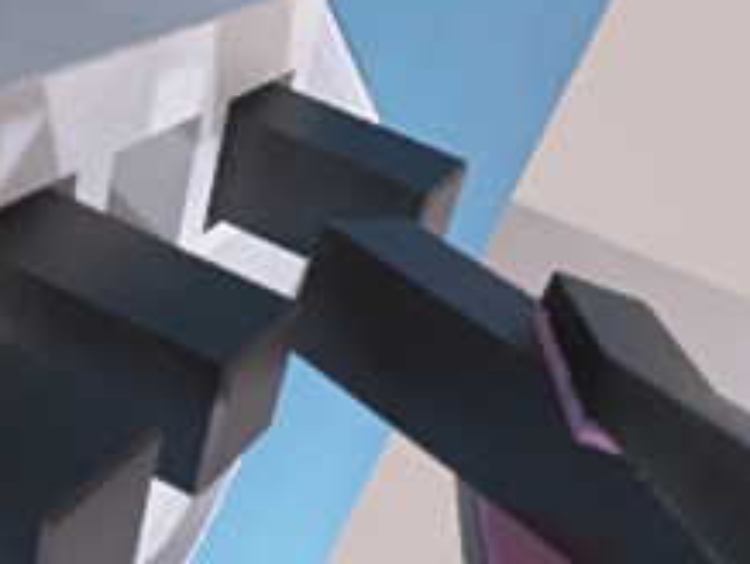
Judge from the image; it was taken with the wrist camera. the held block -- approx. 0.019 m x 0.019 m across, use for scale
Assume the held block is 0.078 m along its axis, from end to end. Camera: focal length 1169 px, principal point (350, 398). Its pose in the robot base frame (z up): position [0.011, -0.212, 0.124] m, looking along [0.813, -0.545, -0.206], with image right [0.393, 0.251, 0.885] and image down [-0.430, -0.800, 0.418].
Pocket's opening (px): (147, 207)
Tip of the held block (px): (341, 276)
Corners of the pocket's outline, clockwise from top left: (113, 153), (203, 111), (176, 251), (90, 306)
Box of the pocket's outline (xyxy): [90, 111, 203, 306]
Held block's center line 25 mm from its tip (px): (470, 365)
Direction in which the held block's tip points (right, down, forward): [-0.69, -0.53, 0.49]
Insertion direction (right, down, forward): [-0.88, -0.42, 0.21]
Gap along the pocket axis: 30 mm
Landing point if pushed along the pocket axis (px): (161, 195)
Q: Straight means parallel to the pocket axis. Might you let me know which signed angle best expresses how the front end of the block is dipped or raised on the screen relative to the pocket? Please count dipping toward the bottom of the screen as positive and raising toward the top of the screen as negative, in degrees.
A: -8.8°
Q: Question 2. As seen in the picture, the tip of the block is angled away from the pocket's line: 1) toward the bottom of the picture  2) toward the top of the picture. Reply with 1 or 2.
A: 2
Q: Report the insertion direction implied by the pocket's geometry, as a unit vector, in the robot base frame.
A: [0.00, 0.00, -1.00]
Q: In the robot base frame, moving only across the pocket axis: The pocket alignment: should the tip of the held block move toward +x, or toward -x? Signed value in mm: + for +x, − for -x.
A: -3
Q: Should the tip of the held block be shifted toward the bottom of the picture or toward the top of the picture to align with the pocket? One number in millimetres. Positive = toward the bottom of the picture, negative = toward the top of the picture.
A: 2
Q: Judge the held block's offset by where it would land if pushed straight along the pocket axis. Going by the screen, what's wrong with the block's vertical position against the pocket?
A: It's high
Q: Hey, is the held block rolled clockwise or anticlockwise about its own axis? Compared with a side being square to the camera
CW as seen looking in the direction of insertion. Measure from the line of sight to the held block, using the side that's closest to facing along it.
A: Anticlockwise
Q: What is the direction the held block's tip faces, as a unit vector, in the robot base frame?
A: [0.35, -0.02, -0.94]
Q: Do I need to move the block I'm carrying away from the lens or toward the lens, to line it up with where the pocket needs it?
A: I need to move it toward the lens.
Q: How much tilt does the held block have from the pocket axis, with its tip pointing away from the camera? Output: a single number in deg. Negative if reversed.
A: 18.8
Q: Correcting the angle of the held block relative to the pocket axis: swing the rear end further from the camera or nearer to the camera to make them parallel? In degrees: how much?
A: 18.8° further
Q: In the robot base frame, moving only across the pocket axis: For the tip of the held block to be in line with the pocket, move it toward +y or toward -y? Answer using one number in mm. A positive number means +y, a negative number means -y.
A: -1
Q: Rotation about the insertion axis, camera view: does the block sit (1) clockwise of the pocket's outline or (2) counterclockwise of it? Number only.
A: 1
